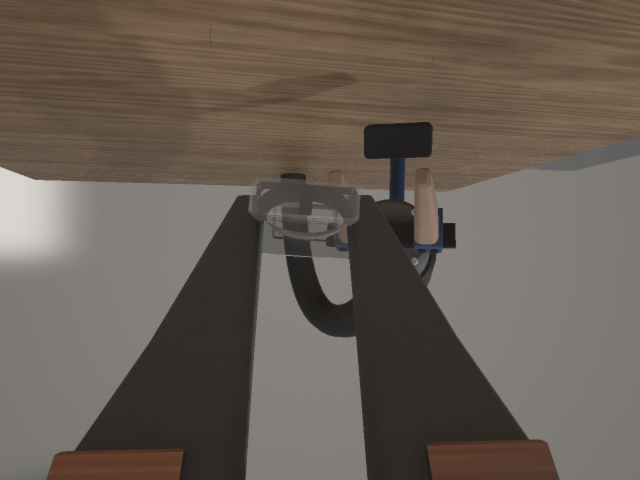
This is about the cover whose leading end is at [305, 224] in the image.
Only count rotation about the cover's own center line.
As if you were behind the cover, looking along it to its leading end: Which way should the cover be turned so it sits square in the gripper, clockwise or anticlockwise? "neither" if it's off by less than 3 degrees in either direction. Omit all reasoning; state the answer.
Anticlockwise

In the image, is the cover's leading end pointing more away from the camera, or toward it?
Away
